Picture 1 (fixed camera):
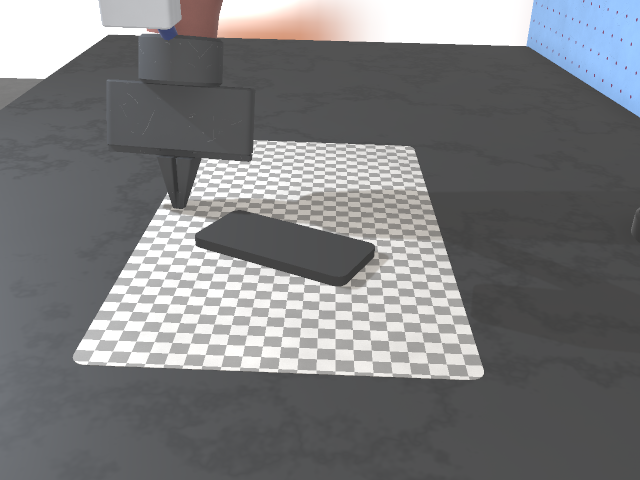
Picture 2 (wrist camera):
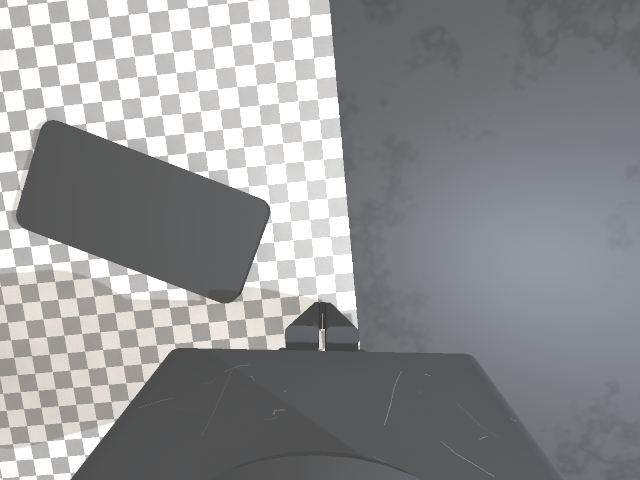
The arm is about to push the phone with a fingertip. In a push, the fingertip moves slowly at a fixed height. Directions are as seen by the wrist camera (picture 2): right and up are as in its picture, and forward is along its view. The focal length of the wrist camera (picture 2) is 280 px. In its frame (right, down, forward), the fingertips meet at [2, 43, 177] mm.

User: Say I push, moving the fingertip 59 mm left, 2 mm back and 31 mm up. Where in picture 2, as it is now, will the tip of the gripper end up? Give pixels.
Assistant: [228, 258]

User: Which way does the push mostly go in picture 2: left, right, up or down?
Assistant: left

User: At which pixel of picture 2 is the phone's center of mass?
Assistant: [145, 213]

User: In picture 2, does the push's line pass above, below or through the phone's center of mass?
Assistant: Through it

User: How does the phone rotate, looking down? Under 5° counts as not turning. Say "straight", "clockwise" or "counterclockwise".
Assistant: straight

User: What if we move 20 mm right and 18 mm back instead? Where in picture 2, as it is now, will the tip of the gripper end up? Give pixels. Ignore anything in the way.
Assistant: [357, 314]

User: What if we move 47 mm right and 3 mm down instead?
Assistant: [397, 312]
